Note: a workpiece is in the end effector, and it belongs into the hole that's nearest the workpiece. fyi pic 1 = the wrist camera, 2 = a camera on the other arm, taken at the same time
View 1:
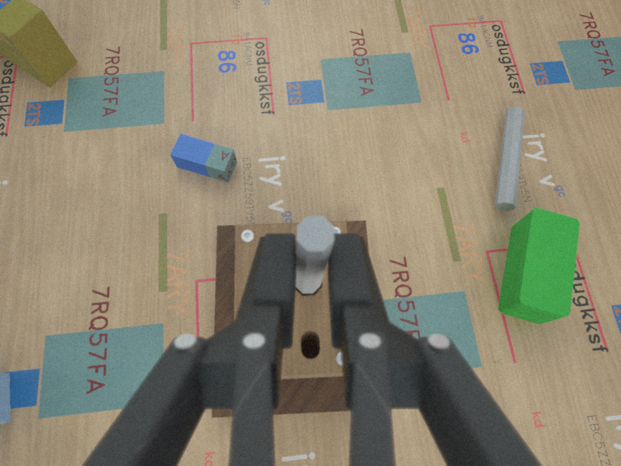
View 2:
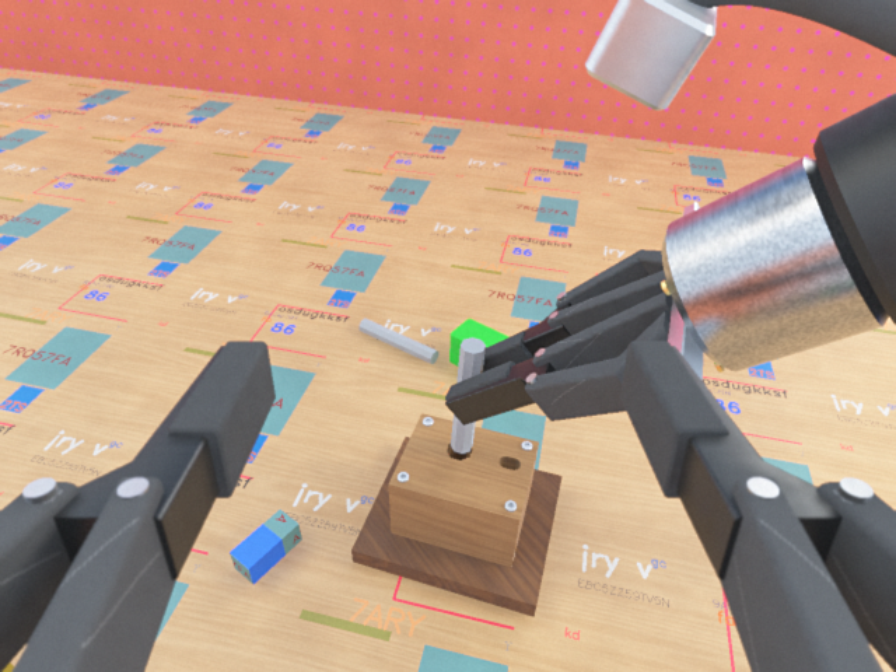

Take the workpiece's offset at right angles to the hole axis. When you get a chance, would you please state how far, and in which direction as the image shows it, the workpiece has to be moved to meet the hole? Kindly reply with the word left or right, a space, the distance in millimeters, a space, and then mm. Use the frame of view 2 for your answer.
left 0.9 mm

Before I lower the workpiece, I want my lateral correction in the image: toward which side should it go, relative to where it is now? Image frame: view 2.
The left.

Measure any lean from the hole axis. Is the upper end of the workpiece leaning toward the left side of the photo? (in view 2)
No

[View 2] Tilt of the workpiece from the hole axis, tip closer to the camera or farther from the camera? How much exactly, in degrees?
1° closer

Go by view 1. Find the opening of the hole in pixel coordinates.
[307, 281]

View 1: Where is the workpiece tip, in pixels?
[307, 281]

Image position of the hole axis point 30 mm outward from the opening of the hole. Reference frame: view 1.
[308, 261]

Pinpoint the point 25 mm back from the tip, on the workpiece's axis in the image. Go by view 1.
[310, 267]

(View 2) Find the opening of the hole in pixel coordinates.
[459, 450]

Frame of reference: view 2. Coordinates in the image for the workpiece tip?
[461, 445]

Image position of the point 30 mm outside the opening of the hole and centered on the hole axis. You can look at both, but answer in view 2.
[461, 408]

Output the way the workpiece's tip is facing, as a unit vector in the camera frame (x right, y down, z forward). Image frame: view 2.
[-0.06, 0.78, 0.62]

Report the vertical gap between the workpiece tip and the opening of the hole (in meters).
0.0043

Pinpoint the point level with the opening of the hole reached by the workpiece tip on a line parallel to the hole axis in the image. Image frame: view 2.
[461, 450]

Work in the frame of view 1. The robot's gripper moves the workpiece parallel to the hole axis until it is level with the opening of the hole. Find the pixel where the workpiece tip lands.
[307, 283]
